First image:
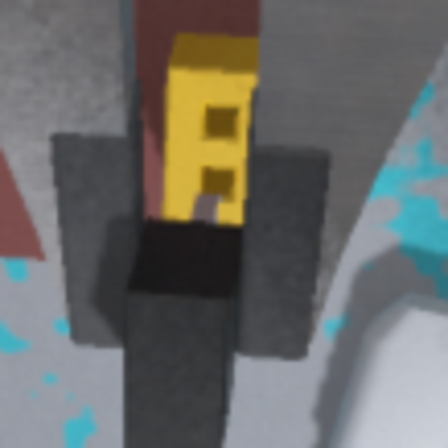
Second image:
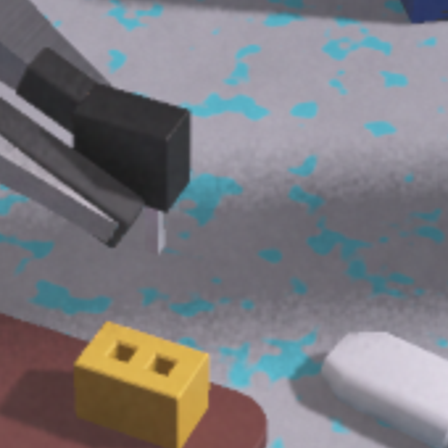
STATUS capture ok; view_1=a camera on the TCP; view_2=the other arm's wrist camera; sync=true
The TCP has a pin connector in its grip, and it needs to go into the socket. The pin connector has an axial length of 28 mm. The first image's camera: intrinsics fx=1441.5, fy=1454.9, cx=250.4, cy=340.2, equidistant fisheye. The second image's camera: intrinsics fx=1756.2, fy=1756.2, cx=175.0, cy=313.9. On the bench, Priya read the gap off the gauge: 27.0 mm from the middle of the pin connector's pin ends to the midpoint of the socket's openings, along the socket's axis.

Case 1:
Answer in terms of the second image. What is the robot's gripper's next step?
Swing the pin connector's tail end 2° further from the camera, pivoting on its tip. Shift the pin connector 1.0 mm to the right. Then slide it straight in.

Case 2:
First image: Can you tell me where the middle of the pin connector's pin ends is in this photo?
[205, 239]

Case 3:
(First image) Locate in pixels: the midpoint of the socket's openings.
[218, 153]

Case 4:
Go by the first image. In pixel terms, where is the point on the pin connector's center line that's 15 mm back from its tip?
[190, 309]

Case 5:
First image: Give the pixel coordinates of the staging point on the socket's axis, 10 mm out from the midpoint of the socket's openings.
[214, 185]

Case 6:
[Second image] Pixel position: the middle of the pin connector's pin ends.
[133, 241]

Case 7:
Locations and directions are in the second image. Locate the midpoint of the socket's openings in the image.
[141, 357]

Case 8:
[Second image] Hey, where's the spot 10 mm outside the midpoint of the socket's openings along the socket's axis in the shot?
[140, 316]

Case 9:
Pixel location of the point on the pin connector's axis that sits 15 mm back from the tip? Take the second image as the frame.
[132, 174]

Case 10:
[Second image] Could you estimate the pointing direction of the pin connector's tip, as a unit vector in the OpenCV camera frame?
[0.00, 0.72, 0.70]

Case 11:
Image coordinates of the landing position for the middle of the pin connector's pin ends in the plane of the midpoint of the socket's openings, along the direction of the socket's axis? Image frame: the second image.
[136, 356]

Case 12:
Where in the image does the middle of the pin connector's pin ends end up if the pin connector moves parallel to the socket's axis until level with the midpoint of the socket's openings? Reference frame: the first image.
[218, 145]
